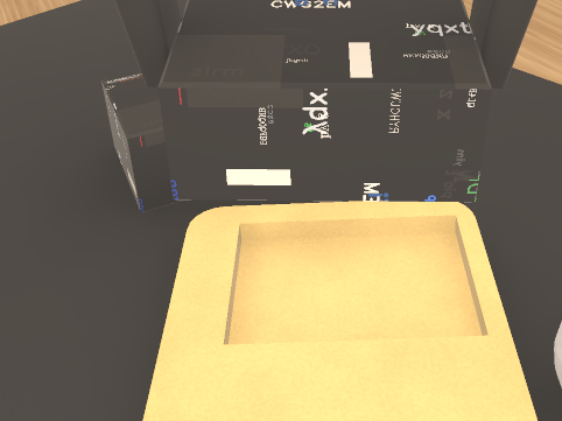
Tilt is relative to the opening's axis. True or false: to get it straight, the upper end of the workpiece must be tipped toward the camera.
False

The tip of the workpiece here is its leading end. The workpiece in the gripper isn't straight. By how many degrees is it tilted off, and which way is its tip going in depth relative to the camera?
6°, tip away from the camera

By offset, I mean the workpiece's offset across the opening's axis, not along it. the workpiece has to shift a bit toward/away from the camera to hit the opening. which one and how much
away, 6.1 mm

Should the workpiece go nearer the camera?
No

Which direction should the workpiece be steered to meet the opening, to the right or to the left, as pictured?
It should be steered to the right.

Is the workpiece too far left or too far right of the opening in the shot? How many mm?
Left, 5.0 mm

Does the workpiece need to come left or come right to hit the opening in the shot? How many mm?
Right, 5.0 mm

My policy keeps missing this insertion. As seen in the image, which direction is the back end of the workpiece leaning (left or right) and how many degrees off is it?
Right, 3 degrees

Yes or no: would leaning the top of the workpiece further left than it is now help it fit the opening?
yes
